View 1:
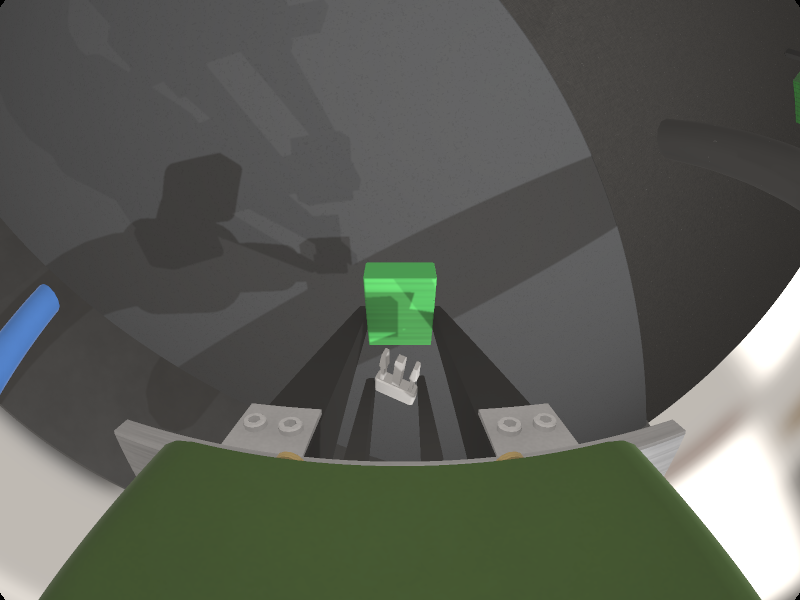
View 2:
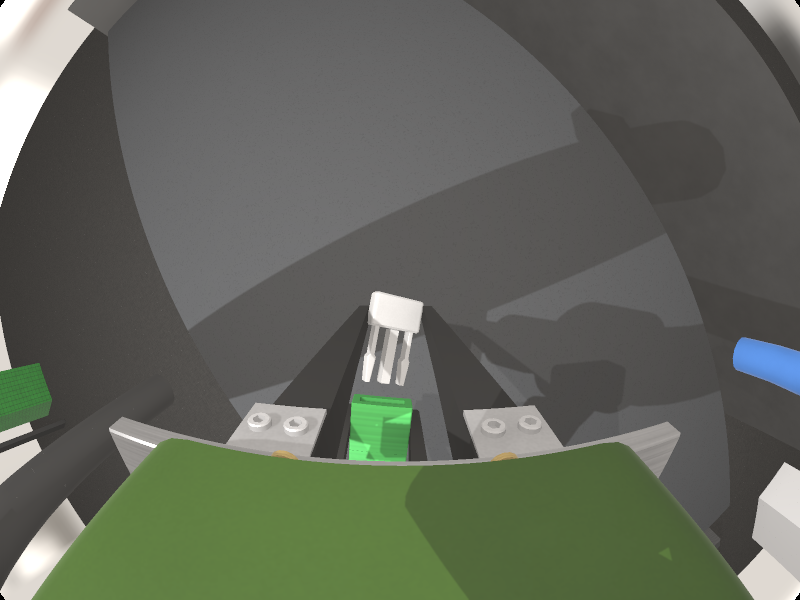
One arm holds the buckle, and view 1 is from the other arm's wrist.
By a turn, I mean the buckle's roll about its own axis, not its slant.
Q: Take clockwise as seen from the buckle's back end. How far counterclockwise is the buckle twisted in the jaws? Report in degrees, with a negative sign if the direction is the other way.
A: +25.2

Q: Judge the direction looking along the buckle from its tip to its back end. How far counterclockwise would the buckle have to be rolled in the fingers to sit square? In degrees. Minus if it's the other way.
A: +25.2

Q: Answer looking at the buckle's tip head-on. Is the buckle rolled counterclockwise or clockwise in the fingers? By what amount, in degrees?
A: 25.2° clockwise
